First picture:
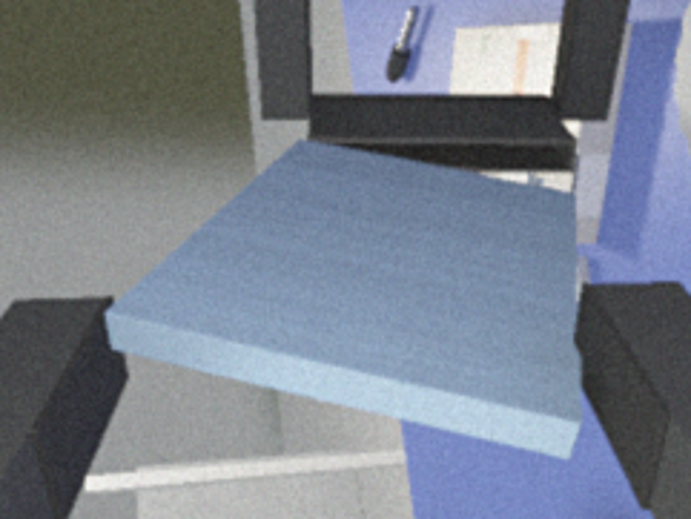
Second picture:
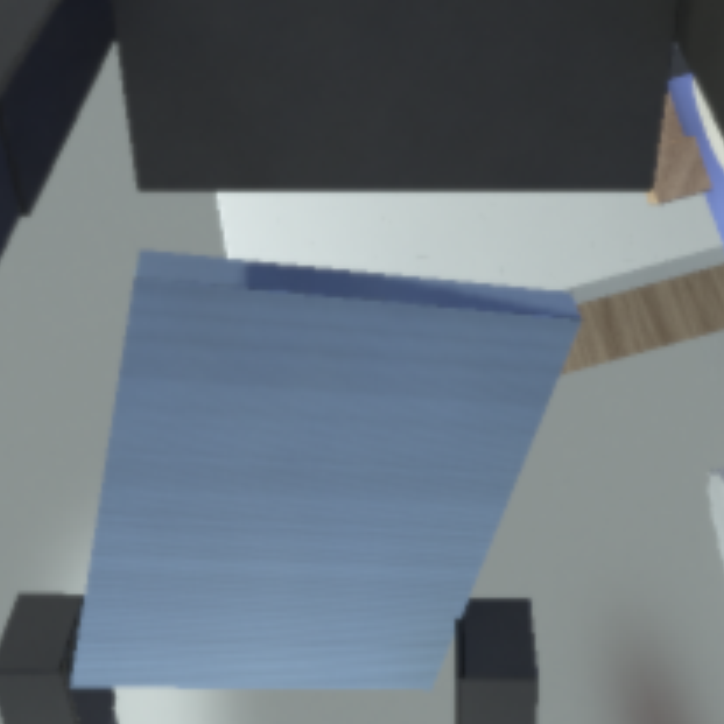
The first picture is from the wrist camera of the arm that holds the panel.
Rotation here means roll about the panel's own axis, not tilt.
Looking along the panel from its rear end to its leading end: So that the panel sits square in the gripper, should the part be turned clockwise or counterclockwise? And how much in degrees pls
8 degrees counterclockwise
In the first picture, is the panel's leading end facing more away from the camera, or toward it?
Away
